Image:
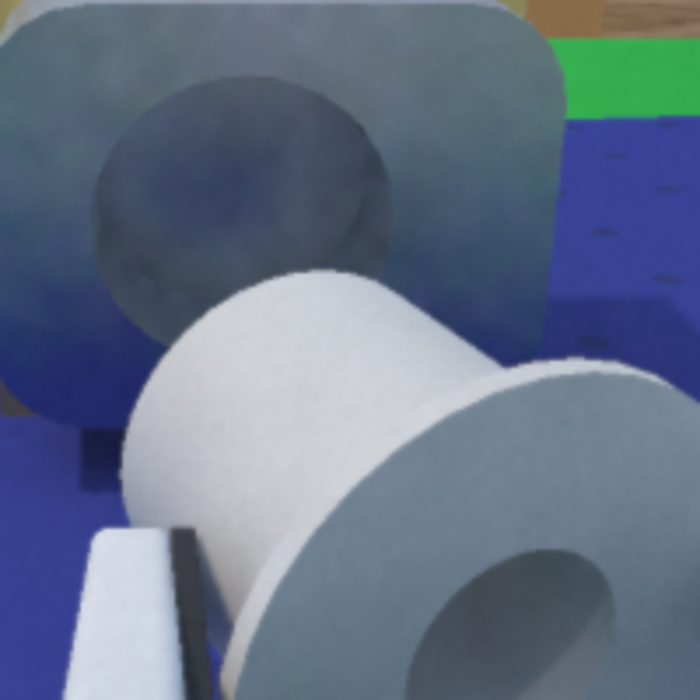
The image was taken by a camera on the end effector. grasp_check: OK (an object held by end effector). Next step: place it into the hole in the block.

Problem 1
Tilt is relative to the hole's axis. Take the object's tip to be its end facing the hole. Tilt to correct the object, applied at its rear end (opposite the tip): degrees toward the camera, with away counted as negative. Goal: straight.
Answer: 7°
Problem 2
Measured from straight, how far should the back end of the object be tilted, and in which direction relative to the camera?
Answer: 7°, toward the camera
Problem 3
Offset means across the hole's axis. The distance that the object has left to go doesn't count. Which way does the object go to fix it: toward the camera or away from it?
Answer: Toward the camera, 4.8 mm.
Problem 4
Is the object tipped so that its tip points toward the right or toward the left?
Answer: Its tip points toward the left.
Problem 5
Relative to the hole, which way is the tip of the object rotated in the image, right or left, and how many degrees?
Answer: Left, 20 degrees
